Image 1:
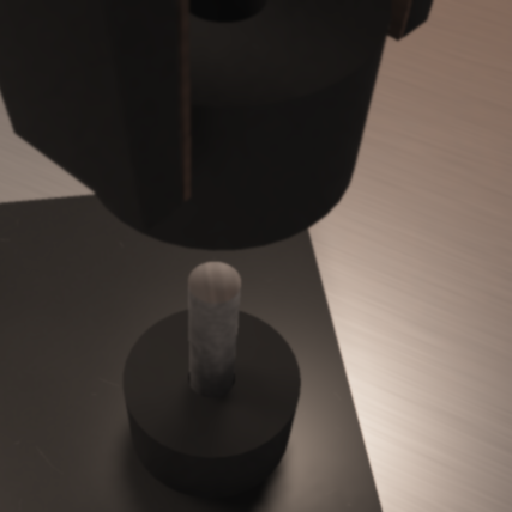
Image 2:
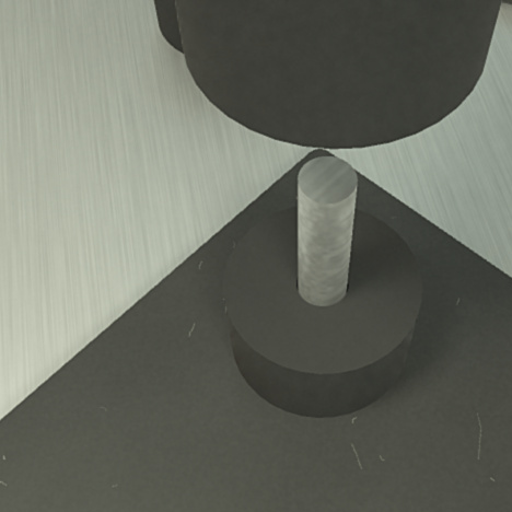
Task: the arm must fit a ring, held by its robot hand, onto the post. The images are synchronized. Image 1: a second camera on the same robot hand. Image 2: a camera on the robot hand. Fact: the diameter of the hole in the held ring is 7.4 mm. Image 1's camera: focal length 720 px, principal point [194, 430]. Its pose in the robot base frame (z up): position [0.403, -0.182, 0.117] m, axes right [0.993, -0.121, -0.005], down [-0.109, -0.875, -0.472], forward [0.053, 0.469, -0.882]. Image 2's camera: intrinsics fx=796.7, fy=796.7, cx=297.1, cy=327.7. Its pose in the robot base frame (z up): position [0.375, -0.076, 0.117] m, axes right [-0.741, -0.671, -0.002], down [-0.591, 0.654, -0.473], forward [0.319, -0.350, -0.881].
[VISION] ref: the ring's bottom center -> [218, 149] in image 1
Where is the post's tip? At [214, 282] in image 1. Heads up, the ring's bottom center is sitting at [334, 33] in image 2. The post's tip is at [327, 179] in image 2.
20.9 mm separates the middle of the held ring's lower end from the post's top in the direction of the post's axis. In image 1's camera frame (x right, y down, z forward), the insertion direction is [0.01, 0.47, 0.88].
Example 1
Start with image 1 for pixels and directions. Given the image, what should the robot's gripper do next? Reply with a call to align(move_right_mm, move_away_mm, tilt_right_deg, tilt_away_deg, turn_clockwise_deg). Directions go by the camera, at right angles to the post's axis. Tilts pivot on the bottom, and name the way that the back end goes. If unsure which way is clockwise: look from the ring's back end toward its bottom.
align(0.0, 0.0, 0, 0, 0)
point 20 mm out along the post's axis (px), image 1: [218, 157]
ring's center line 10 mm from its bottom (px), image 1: [221, 60]
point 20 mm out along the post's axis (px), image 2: [334, 42]
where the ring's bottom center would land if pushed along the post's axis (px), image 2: [327, 179]
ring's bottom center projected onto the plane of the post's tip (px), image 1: [214, 282]
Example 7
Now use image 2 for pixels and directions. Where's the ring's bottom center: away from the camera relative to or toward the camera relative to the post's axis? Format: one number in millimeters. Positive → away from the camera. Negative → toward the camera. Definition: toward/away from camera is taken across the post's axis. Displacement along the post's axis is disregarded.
0.0
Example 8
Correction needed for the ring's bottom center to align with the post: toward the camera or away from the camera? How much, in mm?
0.0 mm
